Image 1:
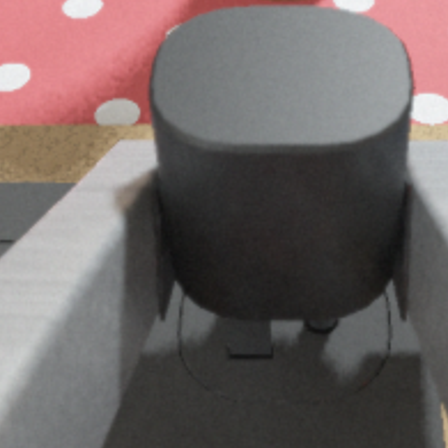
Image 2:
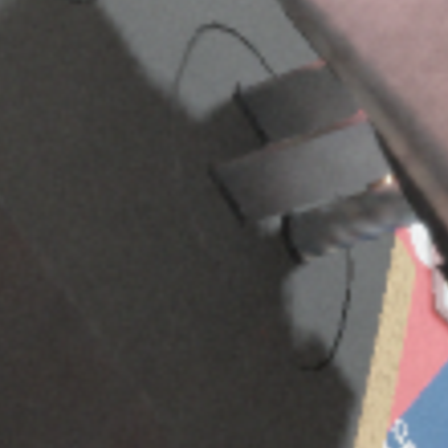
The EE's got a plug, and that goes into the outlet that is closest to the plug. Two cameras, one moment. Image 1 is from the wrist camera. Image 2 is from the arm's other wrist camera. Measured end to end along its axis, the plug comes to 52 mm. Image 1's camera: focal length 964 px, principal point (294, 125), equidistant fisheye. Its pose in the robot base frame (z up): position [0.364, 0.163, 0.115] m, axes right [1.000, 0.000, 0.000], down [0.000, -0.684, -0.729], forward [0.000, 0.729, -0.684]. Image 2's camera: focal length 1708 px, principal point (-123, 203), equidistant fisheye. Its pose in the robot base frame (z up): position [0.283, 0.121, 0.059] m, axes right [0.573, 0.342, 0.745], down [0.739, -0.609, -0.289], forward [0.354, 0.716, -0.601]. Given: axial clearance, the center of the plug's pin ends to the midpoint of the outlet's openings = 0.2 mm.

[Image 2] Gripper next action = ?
It's lined up and straight, so guide it straight in.
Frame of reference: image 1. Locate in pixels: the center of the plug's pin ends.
(284, 318)
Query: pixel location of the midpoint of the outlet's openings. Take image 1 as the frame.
(284, 319)
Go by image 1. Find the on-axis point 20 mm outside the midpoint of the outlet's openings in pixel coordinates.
(283, 239)
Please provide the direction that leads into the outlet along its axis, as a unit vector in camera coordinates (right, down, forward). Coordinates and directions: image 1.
[0.00, 0.73, 0.68]
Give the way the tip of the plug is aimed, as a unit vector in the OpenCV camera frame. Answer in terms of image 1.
[0.00, 0.73, 0.68]
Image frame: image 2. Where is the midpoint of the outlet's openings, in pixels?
(268, 195)
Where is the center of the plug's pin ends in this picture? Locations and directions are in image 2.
(269, 194)
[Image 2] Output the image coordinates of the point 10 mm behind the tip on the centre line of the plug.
(358, 163)
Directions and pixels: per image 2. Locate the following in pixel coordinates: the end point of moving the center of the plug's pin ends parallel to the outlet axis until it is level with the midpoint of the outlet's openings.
(268, 195)
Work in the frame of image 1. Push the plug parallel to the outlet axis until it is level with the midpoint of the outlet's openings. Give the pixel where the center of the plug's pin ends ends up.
(284, 319)
